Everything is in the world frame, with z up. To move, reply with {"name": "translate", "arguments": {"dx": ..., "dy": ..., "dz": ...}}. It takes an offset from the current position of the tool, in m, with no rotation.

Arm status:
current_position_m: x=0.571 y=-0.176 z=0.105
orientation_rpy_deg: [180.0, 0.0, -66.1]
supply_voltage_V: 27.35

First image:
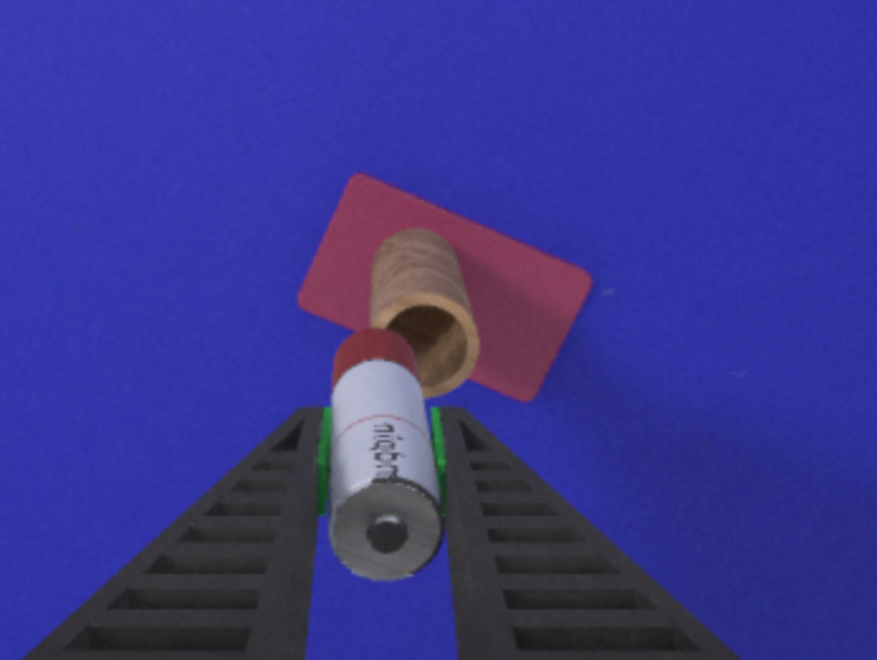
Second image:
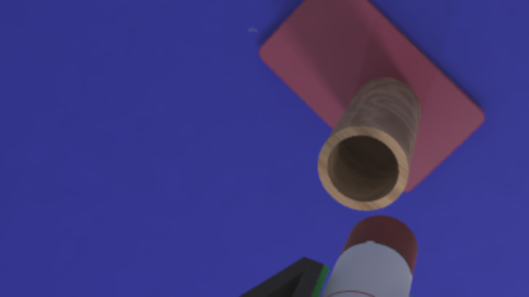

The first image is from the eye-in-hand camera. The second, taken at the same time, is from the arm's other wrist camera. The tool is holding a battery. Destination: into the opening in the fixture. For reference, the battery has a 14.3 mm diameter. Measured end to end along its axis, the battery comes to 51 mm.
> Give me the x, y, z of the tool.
x=0.571 y=-0.176 z=0.105
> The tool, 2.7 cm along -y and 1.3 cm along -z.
{"name": "translate", "arguments": {"dx": 0.000, "dy": -0.027, "dz": -0.013}}
